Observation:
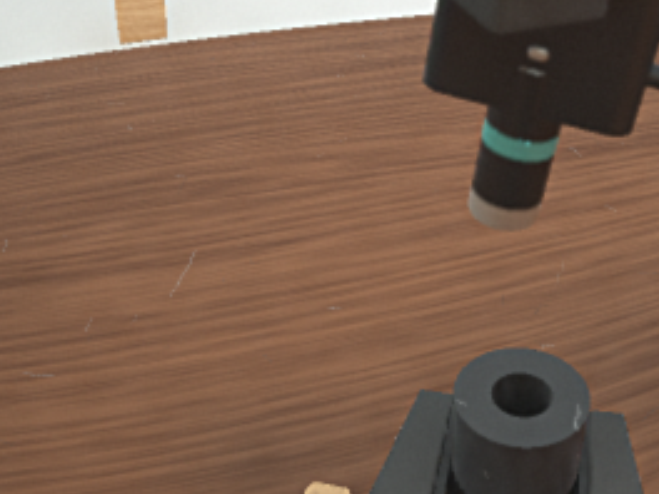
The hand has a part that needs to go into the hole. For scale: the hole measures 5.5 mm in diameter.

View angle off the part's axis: 56.3 degrees
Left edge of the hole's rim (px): (491, 391)

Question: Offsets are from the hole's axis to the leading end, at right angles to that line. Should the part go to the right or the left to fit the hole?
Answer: It should go to the right.

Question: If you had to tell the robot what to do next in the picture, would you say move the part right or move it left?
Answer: I'd say move it right.

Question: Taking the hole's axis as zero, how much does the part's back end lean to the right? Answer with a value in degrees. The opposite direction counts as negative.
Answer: 6.7

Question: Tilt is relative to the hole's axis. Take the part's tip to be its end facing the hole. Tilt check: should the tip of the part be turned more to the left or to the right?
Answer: right
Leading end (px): (502, 210)
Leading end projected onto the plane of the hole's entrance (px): (488, 413)
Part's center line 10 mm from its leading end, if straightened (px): (514, 79)

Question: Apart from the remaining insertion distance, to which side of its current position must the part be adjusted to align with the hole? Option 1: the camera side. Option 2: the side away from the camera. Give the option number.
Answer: 2

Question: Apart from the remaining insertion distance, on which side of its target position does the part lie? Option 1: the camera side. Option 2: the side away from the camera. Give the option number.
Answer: 1
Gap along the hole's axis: 21.2 mm
